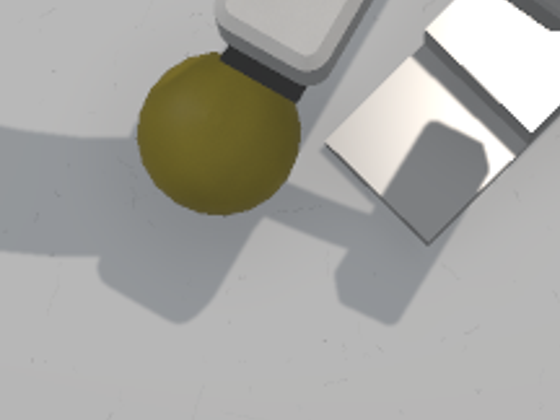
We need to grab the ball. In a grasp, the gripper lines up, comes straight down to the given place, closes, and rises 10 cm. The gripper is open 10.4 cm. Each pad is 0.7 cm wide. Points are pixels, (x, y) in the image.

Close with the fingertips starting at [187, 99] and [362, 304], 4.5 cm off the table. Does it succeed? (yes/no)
no
